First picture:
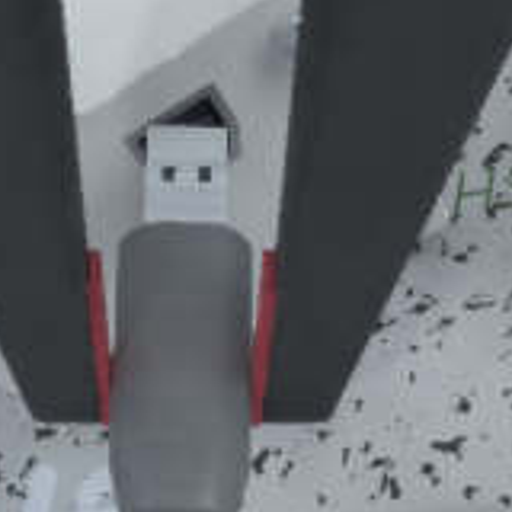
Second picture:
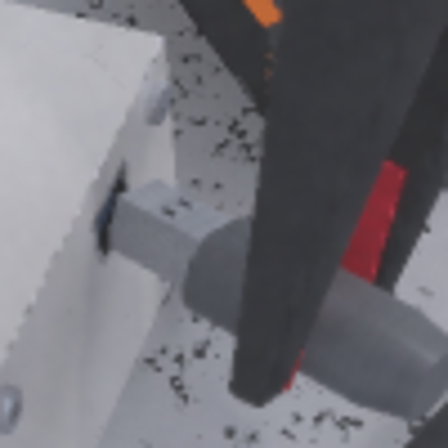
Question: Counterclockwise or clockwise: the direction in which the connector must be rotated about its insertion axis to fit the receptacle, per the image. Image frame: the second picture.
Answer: counterclockwise
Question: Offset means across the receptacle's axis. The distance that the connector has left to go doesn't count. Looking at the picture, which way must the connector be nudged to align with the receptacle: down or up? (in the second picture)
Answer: Down
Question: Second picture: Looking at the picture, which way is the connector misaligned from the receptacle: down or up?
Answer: Up
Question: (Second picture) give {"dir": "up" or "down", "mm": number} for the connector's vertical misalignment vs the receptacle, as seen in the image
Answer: {"dir": "up", "mm": 0.8}
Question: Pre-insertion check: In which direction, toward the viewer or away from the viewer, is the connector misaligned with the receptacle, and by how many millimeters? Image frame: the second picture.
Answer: Toward the viewer, 1.1 mm
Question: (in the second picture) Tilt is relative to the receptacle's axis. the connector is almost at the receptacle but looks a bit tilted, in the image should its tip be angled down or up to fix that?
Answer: its tip should be angled down.
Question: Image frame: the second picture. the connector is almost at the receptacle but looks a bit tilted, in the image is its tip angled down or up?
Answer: its tip is angled up.
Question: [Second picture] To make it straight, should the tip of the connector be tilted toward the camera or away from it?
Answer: The tip should be tilted 9° toward the camera.
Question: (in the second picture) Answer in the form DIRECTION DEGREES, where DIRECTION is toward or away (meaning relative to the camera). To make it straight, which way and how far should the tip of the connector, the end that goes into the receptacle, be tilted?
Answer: toward 9
